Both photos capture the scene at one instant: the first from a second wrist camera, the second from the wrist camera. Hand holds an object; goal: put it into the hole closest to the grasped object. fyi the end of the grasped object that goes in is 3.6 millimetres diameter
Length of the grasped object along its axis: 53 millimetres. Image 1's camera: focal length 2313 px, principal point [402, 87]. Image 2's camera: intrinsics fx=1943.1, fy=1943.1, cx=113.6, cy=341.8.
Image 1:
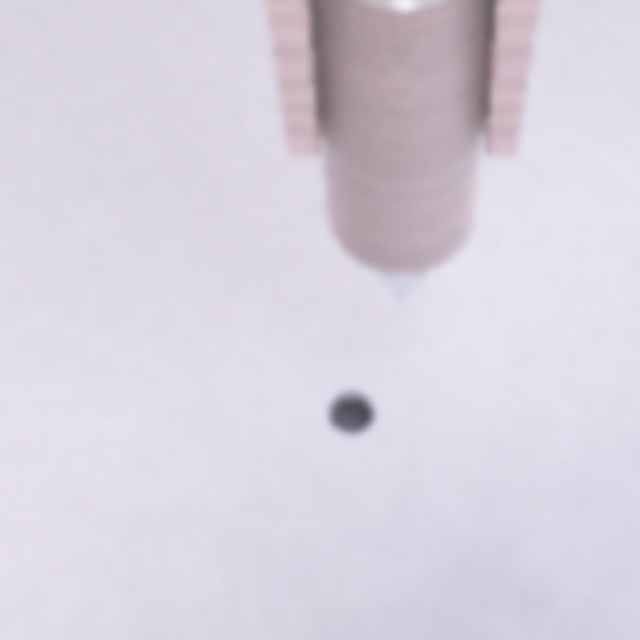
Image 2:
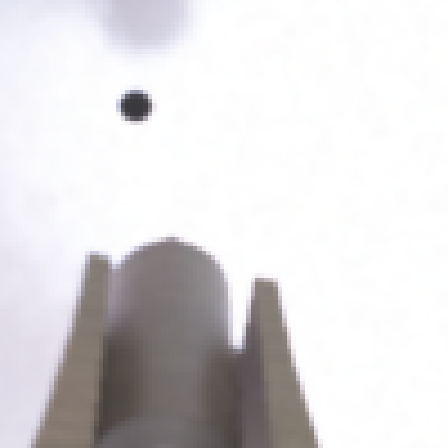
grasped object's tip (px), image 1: [402, 300]
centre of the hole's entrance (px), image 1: [351, 412]
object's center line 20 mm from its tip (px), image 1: [402, 179]
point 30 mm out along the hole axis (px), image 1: [337, 254]
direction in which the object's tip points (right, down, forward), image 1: [0.00, 0.51, 0.86]
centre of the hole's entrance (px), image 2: [135, 106]
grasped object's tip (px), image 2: [171, 233]
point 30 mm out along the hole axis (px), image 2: [123, 186]
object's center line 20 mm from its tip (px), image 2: [168, 314]
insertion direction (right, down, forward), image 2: [0.05, -0.36, 0.93]
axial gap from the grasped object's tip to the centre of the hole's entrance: 30 mm
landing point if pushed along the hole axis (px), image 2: [177, 149]
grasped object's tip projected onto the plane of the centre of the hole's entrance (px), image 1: [408, 453]
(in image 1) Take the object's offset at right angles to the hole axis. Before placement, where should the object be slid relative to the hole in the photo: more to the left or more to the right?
It should be slid more to the left.
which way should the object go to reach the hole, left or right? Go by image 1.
left
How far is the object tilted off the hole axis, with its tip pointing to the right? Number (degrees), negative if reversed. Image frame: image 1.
-1
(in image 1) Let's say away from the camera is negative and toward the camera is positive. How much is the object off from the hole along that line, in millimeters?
+4 mm
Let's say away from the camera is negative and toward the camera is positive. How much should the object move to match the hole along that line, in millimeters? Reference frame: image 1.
-4 mm
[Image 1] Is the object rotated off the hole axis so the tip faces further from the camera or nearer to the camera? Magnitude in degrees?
2 degrees further
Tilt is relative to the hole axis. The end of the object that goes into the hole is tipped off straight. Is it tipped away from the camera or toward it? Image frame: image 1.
away
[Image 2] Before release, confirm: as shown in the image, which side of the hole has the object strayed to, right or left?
Right
